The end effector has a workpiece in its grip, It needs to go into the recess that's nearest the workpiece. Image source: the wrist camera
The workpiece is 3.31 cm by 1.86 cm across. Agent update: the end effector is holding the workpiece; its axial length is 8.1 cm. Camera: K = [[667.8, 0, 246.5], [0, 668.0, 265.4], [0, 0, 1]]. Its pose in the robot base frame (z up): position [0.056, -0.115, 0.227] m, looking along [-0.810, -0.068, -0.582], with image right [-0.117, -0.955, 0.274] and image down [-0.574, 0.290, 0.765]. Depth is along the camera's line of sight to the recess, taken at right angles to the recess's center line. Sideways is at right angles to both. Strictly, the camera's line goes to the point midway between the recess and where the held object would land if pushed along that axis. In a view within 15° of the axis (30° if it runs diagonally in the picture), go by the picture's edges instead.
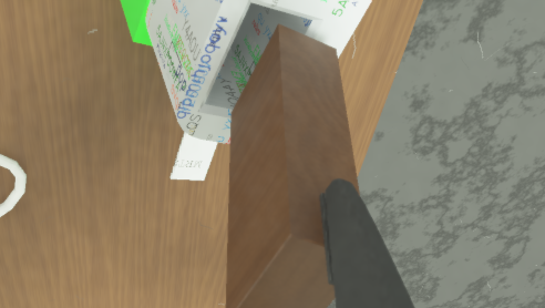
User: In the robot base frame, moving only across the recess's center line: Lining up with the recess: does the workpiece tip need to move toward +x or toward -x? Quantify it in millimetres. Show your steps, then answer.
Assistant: Move to the right ≈ -4.2 mm, along [0.27, -0.96, 0.00]
Move away from the viewer ≈ -5.0 mm, along [-0.96, -0.27, 0.00]
x: -4.2 × 0.27 + -5.0 × -0.96 = 3.7 mm
=> +x, 3.7 mm
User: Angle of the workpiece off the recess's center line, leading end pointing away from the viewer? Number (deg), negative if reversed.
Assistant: 10
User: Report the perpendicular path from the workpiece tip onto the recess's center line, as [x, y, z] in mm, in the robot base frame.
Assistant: [3.7, 5.4, 0.0]
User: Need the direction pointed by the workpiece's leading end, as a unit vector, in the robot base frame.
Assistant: [-0.10, -0.26, -0.96]
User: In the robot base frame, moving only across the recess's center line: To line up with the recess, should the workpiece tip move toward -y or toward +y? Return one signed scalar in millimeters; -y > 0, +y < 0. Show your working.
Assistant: Move to the right ≈ -4.2 mm, along [0.27, -0.96, 0.00]
Move away from the viewer ≈ -5.0 mm, along [-0.96, -0.27, 0.00]
y: -4.2 × -0.96 + -5.0 × -0.27 = 5.4 mm
=> -5.4
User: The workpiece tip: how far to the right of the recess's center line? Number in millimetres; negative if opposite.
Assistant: 4.2
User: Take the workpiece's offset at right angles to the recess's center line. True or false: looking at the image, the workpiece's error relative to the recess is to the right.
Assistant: True
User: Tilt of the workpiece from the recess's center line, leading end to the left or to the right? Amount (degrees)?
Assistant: right, 13 degrees
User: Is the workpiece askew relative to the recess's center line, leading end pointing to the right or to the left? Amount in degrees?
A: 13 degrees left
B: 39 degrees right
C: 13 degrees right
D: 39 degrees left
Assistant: C
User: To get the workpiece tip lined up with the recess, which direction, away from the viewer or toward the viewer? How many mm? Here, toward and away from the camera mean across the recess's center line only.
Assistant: toward, 5.0 mm
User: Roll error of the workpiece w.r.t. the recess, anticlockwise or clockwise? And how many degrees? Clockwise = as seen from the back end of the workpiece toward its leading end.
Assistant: 0 degrees
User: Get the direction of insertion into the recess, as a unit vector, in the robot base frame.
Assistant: [0.00, 0.00, -1.00]
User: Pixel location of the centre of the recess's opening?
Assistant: (258, 67)
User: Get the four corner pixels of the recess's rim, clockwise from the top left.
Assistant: (253, 6), (314, 24), (263, 119), (205, 108)
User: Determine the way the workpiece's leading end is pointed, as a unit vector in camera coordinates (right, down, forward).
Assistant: [0.00, -0.75, 0.66]
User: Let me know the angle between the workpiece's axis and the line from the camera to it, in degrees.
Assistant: 34 degrees
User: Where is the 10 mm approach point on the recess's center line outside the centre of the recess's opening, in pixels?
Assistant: (268, 87)
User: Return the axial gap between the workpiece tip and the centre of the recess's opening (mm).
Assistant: 4.6 mm
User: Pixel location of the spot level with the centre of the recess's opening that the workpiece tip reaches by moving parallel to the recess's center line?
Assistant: (276, 72)
